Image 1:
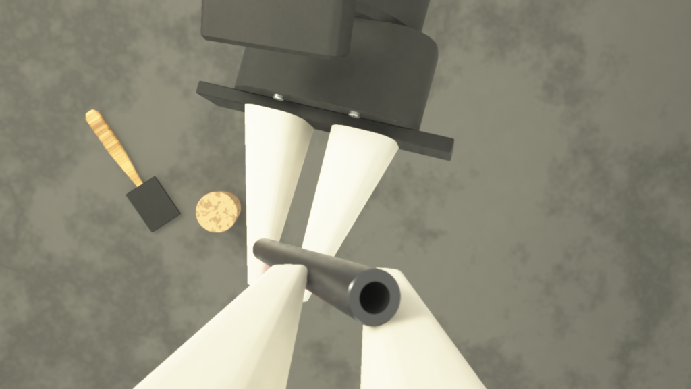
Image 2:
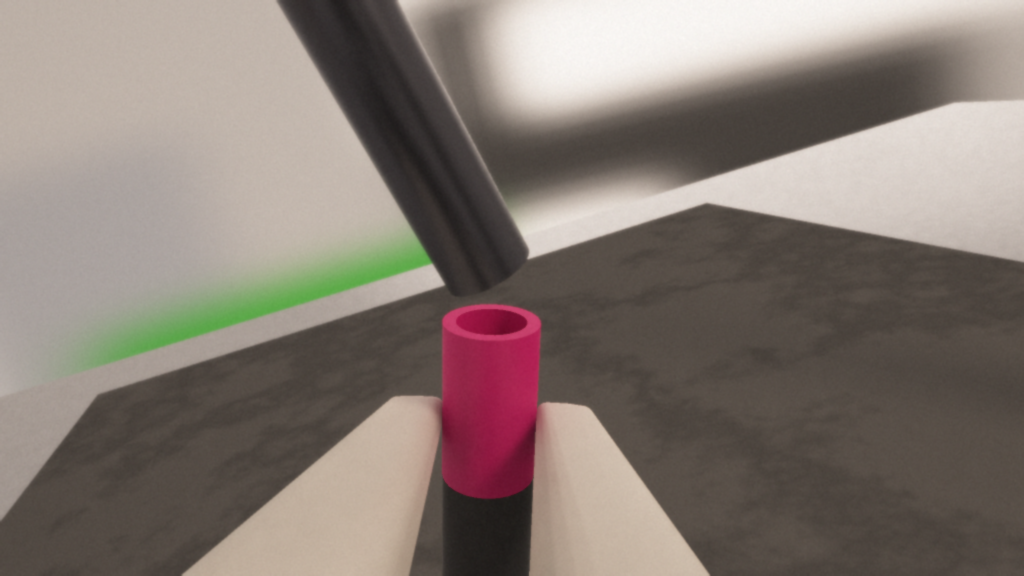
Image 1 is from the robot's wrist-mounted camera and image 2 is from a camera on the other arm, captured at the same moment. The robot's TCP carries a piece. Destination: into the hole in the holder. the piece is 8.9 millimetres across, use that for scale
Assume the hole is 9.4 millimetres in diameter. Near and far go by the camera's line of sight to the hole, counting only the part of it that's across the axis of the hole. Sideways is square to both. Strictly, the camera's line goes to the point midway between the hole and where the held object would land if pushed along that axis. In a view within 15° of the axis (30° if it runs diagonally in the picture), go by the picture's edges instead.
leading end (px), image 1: (263, 249)
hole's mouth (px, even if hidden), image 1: (266, 296)
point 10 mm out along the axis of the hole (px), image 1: (256, 301)
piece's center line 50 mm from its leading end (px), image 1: (286, 259)
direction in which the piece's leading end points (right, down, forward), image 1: [-0.29, 0.04, 0.96]
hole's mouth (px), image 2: (491, 321)
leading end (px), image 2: (488, 269)
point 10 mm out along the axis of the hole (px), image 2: (493, 247)
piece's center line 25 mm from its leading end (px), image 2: (353, 28)
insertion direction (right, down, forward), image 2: [-0.03, 0.95, 0.32]
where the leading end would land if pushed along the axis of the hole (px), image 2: (485, 397)
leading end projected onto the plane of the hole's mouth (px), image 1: (276, 246)

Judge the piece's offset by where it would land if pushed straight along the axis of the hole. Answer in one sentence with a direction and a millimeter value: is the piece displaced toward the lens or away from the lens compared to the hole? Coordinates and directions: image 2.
It is displaced 21.6 mm toward the lens.

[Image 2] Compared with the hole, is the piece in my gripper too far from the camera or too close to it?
It's too close to the camera.

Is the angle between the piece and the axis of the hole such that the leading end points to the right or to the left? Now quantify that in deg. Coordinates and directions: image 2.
right, 28 degrees

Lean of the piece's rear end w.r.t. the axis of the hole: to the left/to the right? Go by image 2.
left

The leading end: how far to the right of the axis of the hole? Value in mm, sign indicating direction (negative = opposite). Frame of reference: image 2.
-0.5

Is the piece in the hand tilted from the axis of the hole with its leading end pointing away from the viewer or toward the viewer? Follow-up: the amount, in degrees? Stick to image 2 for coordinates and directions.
away, 7 degrees

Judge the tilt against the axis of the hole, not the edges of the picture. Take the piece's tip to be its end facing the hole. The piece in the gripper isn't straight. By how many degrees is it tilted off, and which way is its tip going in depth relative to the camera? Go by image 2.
7°, tip away from the camera
